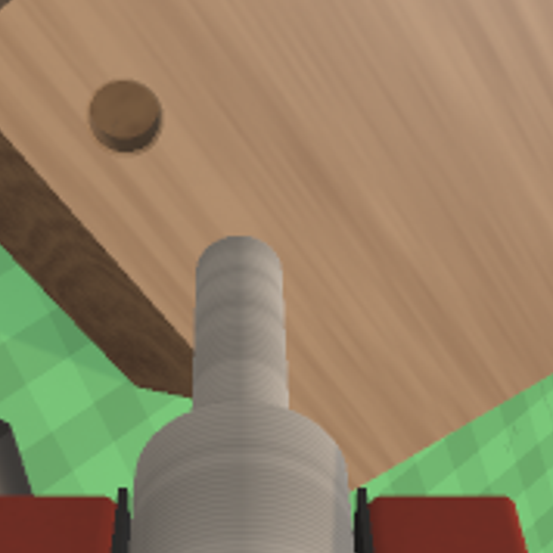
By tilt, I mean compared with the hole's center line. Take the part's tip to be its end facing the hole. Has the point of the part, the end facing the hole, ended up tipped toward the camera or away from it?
Toward the camera
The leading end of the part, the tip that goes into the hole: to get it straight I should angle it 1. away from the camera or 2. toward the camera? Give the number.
1
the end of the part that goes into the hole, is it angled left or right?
right
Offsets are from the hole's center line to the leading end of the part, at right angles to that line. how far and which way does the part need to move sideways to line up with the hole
10.8 mm left
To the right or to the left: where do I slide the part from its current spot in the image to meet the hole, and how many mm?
To the left, 10.8 mm
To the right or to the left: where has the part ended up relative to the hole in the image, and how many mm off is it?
To the right, 10.8 mm
